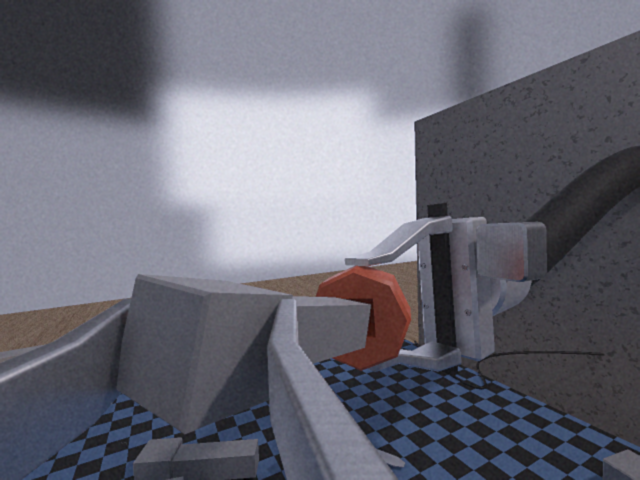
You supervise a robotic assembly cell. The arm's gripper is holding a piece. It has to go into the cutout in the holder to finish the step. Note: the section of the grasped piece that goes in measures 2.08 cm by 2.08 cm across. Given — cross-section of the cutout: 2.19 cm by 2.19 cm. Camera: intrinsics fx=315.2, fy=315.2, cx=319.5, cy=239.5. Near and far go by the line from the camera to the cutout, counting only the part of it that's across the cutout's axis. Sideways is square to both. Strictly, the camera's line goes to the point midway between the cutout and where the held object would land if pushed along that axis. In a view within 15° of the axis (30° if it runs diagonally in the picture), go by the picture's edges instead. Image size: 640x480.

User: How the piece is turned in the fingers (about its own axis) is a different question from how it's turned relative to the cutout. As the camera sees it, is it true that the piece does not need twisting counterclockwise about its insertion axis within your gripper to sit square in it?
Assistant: No

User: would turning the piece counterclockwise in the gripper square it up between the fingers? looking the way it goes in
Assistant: yes

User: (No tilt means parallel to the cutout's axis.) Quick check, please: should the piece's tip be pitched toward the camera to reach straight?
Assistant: Yes

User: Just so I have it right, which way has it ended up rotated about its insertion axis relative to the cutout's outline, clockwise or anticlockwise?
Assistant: Clockwise

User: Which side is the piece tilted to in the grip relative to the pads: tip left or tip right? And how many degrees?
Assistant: Right, 31 deg

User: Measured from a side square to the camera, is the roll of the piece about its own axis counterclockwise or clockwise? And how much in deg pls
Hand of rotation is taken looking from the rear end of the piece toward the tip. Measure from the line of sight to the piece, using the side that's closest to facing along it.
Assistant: Clockwise, 18 deg

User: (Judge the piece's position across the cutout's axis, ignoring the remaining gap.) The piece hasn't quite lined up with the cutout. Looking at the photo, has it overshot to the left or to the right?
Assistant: It has overshot to the left.

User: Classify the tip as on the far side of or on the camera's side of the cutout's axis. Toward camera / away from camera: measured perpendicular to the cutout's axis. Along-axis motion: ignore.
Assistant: Camera's side

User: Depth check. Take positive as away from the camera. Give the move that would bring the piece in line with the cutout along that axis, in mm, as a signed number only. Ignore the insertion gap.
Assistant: +2.8

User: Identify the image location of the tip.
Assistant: (349, 321)

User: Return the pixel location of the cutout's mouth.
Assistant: (354, 317)

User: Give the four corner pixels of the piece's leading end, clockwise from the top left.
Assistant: (334, 297), (370, 304), (364, 347), (328, 337)

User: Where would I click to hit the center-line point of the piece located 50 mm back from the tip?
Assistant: (291, 328)

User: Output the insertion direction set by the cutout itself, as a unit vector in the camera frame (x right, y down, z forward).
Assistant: [0.26, -0.04, 0.97]

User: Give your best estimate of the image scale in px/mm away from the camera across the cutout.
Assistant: 1.7

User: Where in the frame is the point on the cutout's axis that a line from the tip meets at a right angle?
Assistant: (349, 327)

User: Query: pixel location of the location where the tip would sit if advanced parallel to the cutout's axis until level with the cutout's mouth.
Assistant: (354, 312)

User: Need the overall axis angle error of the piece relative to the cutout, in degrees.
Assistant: 20 deg
